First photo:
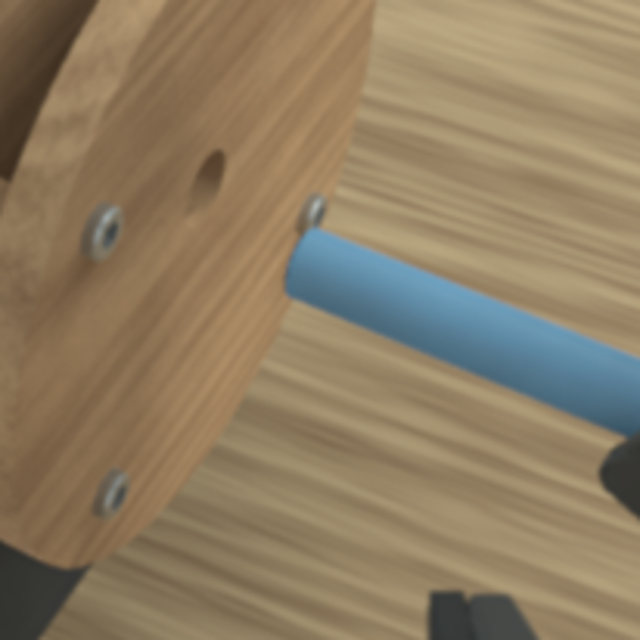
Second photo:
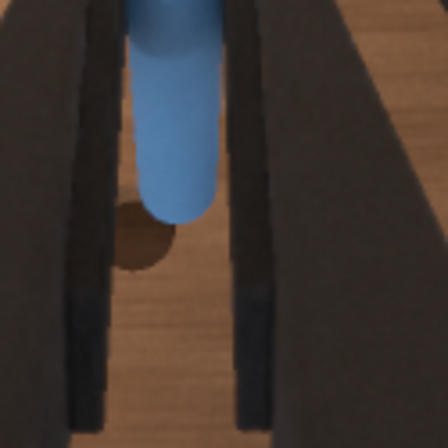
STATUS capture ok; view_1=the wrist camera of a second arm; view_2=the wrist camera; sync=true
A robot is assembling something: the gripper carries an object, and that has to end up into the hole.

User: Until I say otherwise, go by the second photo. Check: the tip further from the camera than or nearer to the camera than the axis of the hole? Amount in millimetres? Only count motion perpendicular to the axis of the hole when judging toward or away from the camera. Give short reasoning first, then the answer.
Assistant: The second photo: tip at (177, 184), hole at (133, 226)
The first photo: tip at (298, 261), hole at (205, 188)
Let g be the gap along the axis, d the offset away from the second photo's camera, and s the offset to the right in the second photo
s ≈ 4.1 mm
In the second photo it looks 2.8 mm out along the axis: 0.29 g + 0.96 d - 0.04 s = 2.8
In the first photo it looks 10.3 mm out along the axis: 0.94 g + 0.26 d - 0.2 s = 10.3
Solving: g = 12.0 mm, d = -0.5 mm
=> nearer, 0.5 mm
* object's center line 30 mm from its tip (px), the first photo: (611, 389)
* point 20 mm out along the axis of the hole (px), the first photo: (399, 266)
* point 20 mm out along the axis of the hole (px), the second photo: (127, 149)
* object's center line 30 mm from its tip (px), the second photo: (175, 45)
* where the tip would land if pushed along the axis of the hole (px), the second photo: (178, 227)
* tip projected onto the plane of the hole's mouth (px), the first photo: (184, 214)
